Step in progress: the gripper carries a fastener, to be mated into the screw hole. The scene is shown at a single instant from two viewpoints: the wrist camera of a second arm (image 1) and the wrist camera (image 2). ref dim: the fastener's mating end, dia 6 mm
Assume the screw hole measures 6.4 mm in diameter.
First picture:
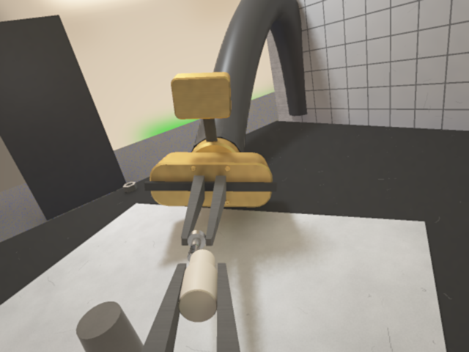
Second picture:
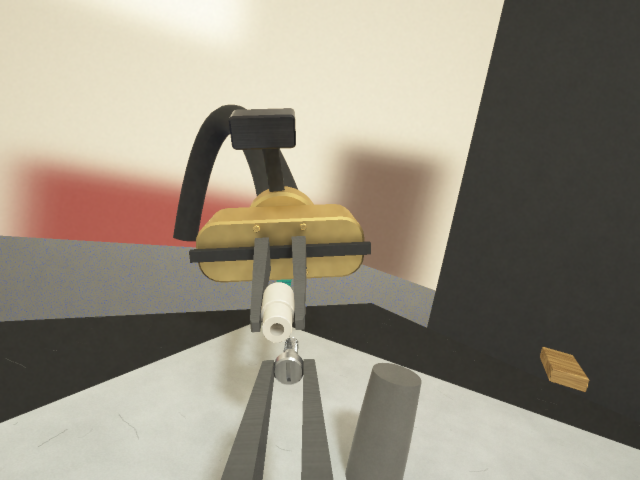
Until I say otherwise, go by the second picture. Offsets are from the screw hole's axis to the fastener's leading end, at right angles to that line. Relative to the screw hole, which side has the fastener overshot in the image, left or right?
Right
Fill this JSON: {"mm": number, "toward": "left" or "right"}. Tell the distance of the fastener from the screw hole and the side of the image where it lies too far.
{"mm": 6.5, "toward": "right"}
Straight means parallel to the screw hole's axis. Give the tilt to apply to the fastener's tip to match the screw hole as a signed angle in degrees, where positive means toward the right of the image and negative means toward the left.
-4°
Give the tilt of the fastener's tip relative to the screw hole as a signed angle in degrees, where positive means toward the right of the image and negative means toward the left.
+4°
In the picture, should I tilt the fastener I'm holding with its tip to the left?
Yes
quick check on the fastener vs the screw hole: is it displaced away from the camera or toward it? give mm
away from the camera, 2.6 mm
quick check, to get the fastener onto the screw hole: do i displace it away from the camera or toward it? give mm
toward the camera, 2.6 mm
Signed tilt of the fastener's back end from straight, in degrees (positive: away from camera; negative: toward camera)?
-3°
